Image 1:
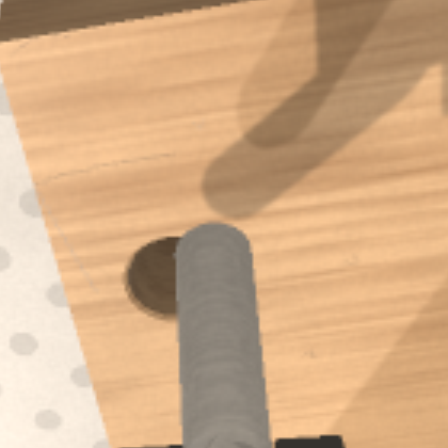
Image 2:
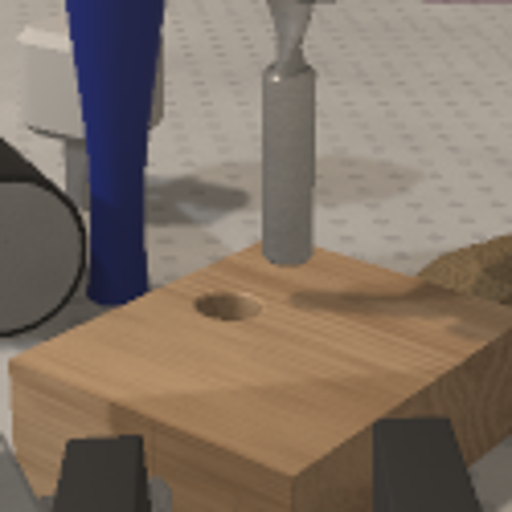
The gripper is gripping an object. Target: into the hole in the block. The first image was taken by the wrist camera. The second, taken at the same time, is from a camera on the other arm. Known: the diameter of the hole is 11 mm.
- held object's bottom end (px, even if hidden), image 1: [213, 249]
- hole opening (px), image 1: [174, 279]
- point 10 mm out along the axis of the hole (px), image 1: [175, 330]
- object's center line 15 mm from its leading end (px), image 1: [219, 342]
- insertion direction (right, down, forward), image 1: [-0.04, -0.70, 0.71]
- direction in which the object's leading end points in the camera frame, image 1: [-0.05, -0.76, 0.65]
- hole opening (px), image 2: [229, 305]
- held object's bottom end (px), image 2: [287, 258]
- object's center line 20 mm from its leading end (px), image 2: [288, 142]
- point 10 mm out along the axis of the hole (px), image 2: [231, 249]
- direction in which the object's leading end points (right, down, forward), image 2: [0.01, 0.81, 0.59]
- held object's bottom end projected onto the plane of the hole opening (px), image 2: [285, 299]
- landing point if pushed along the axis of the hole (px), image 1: [211, 212]
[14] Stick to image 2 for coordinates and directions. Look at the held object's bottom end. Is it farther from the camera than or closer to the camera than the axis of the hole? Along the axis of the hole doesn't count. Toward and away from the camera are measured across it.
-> farther
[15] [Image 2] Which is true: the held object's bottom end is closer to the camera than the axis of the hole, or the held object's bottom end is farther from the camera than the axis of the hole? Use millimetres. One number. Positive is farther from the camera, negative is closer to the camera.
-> 3
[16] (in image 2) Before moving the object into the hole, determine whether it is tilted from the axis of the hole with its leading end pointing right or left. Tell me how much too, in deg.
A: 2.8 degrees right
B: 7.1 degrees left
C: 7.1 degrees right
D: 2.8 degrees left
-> A
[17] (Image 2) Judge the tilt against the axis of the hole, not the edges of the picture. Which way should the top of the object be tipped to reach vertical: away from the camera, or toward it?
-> away
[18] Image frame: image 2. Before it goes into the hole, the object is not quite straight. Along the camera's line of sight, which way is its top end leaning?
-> Toward the camera
